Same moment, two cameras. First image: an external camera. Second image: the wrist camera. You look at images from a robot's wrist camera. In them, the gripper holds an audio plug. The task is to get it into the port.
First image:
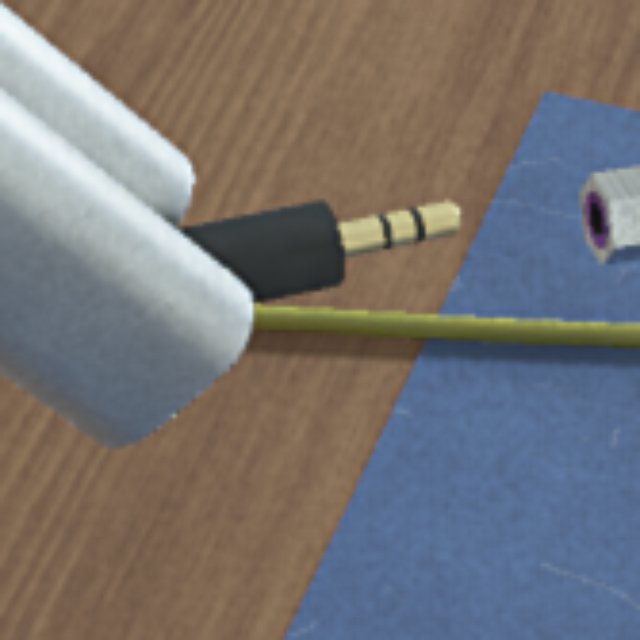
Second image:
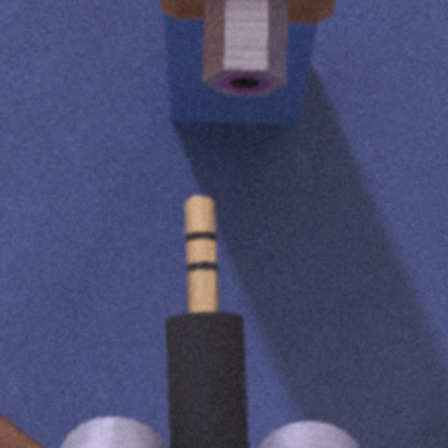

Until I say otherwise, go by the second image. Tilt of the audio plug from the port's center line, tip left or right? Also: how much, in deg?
Left, 3.6 degrees

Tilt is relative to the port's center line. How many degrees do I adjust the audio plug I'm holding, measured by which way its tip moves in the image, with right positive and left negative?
3.6°

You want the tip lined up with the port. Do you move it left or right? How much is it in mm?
Right, 4.9 mm

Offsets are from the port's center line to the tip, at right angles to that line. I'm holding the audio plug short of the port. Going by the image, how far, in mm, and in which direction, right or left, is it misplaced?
4.9 mm, left

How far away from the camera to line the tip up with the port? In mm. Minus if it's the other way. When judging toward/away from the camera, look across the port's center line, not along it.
-0.7
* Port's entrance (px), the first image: [596, 219]
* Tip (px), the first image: [456, 217]
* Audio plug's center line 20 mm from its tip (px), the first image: [273, 254]
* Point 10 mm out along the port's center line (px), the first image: [505, 234]
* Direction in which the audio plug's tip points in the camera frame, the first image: [0.94, -0.17, 0.29]
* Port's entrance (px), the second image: [244, 83]
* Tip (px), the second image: [199, 198]
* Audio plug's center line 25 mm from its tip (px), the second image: [208, 416]
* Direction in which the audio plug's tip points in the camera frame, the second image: [-0.04, -1.00, 0.08]
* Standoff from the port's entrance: 13.5 mm
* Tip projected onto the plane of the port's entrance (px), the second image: [202, 84]
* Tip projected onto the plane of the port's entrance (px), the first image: [578, 197]

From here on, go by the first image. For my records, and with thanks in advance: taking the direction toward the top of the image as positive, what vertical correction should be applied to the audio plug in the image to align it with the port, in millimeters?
-2.6 mm

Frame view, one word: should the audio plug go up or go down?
down

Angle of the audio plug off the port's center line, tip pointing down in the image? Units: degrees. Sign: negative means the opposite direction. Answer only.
-2.2
